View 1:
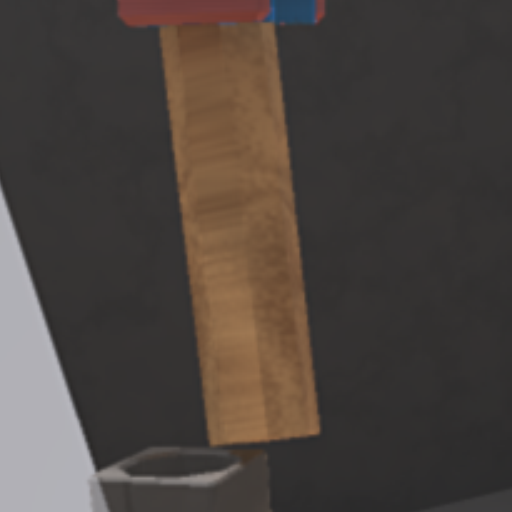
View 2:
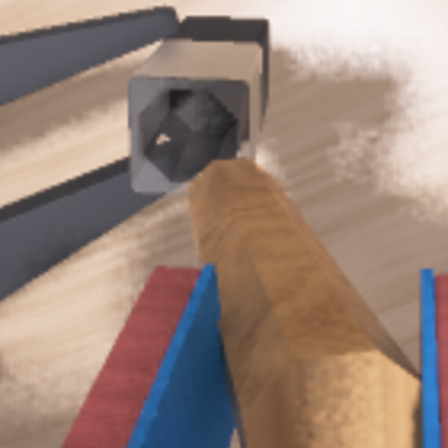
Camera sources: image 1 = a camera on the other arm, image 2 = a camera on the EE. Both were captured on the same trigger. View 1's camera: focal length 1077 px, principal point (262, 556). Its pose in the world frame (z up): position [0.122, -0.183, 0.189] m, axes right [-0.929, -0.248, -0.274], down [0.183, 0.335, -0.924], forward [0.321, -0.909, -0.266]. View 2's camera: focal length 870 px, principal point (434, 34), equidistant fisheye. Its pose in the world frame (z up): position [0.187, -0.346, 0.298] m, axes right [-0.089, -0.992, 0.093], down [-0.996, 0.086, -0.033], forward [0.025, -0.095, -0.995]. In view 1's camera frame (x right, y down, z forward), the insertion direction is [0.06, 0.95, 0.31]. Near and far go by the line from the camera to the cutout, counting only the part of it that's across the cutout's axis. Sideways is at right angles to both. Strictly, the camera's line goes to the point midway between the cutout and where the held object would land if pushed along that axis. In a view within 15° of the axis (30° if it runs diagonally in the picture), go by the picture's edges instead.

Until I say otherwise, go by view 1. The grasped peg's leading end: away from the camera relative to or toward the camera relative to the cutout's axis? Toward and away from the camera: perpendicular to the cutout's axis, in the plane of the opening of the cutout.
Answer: Away

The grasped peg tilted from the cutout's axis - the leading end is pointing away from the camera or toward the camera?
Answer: Toward

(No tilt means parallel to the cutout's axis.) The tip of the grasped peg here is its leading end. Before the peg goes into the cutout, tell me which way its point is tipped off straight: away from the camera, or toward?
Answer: Toward

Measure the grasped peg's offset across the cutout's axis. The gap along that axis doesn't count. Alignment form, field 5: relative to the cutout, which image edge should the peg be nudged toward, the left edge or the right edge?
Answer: Left edge
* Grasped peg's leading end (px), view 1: (265, 439)
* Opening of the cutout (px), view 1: (180, 463)
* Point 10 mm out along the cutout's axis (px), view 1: (173, 391)
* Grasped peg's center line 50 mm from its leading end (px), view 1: (222, 73)
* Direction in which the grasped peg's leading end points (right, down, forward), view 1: [0.12, 0.99, 0.09]
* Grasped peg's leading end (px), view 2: (234, 204)
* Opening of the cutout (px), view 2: (188, 138)
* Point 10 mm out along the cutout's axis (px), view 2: (178, 159)
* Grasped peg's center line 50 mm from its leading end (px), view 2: (285, 320)
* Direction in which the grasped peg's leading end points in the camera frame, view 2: [-0.32, -0.05, 0.95]
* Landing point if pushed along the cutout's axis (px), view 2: (235, 199)
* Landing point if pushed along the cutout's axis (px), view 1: (265, 453)

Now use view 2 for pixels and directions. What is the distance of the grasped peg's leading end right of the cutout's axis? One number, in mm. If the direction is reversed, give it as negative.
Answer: 10

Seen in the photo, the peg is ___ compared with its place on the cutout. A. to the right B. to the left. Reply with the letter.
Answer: A
